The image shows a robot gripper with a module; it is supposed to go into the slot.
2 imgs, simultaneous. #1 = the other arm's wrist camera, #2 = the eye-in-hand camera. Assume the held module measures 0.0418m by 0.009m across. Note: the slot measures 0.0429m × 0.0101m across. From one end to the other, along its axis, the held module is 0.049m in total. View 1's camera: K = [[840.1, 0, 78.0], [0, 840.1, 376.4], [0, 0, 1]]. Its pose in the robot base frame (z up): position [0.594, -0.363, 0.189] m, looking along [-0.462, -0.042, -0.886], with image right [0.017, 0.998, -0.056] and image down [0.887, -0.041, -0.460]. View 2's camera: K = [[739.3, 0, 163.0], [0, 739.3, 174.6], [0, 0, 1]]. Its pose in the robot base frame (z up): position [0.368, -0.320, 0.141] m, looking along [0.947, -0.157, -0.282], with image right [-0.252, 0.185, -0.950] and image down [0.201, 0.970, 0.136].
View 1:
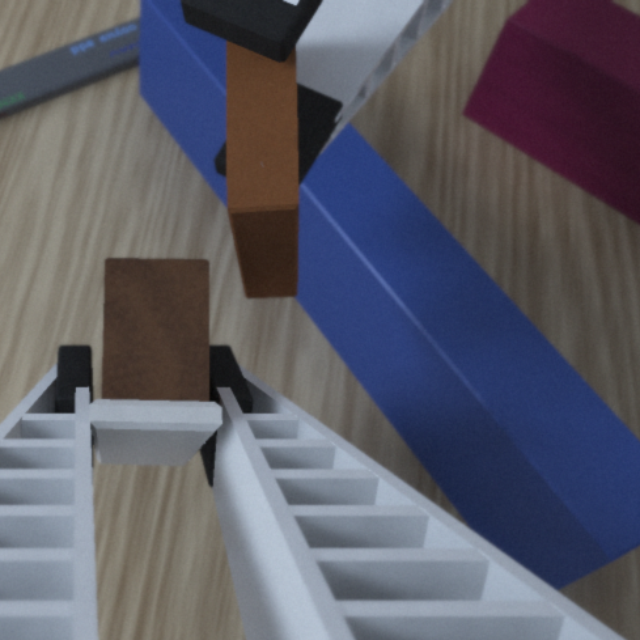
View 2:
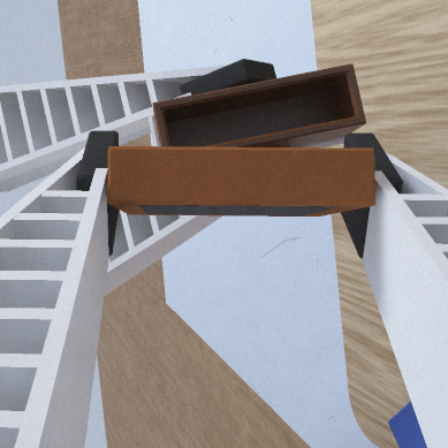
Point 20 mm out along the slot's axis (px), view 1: (151, 192)
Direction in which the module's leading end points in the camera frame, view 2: [0.03, 0.09, 1.00]
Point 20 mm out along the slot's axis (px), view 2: (271, 94)
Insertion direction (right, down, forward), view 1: [-0.03, 0.98, -0.20]
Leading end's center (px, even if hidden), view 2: (223, 195)
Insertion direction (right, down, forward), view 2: [0.01, 0.10, 1.00]
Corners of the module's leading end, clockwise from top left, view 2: (131, 176), (316, 178), (316, 214), (131, 212)
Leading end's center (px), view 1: (267, 261)

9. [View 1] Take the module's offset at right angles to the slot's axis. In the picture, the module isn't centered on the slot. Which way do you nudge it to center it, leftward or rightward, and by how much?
Leftward, 18.4 mm
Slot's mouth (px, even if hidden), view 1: (149, 305)

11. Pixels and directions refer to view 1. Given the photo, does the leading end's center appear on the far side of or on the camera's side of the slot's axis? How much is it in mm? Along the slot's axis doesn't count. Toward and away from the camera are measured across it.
Camera's side, 10.3 mm
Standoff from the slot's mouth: 3.7 mm
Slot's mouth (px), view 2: (259, 112)
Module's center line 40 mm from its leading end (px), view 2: (236, 179)
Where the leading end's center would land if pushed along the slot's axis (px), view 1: (268, 284)
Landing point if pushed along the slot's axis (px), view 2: (222, 196)

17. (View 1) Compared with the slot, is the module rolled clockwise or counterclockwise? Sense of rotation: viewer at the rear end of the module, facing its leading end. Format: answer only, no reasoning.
Clockwise

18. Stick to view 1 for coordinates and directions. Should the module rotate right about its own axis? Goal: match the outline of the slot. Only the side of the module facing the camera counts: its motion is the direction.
Yes

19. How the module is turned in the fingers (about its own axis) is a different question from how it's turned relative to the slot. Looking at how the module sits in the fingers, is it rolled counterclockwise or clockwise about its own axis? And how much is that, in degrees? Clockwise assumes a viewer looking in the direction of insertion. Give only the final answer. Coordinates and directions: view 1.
0 degrees

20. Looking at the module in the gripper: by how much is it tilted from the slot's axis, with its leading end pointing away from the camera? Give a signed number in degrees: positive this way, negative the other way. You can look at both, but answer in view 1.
1
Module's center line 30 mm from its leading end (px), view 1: (265, 78)

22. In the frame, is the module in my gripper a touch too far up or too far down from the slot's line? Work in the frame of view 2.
down

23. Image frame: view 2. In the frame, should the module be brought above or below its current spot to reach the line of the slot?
Above
